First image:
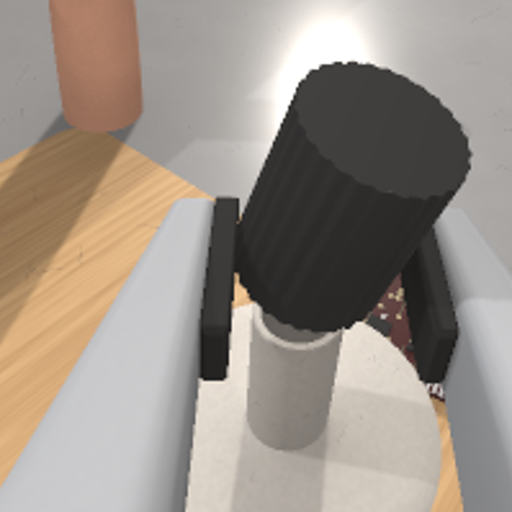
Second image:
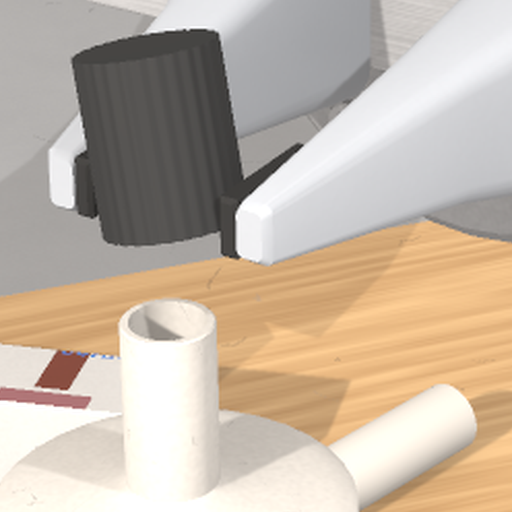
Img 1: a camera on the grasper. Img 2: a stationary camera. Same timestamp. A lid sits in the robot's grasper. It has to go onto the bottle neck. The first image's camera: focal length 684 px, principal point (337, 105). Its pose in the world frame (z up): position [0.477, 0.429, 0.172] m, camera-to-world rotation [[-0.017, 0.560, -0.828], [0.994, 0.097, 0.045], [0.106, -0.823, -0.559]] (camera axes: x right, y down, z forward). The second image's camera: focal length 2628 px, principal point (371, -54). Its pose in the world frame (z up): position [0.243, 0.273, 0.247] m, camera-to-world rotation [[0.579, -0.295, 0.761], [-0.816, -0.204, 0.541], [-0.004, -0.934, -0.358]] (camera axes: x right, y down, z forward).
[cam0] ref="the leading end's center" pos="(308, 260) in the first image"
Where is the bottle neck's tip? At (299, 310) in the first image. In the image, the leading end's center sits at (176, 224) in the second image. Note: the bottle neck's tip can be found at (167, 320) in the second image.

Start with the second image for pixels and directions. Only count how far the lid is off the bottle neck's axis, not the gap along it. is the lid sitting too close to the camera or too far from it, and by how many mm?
too far from the camera, 1.9 mm
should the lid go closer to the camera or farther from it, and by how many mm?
closer to the camera, 1.9 mm
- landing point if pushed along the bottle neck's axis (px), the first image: (300, 328)
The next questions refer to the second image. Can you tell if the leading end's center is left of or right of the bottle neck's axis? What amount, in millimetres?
1.2 mm right
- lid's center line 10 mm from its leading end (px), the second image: (160, 131)
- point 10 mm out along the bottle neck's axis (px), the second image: (164, 235)
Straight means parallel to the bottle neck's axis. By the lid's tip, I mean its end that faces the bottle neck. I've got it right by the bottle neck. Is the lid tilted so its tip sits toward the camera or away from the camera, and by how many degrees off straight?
Tip toward the camera, 14°
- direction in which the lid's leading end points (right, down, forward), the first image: [-0.35, 0.72, 0.60]
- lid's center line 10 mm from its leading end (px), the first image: (345, 195)
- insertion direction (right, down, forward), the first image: [-0.11, 0.82, 0.56]
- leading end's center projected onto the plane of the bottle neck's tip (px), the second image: (179, 311)
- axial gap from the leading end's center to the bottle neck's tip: 10.2 mm
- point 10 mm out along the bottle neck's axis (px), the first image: (306, 245)
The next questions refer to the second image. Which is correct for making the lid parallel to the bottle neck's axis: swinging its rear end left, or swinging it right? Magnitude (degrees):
8° right
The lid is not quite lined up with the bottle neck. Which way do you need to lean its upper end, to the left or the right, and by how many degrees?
To the right, 8°
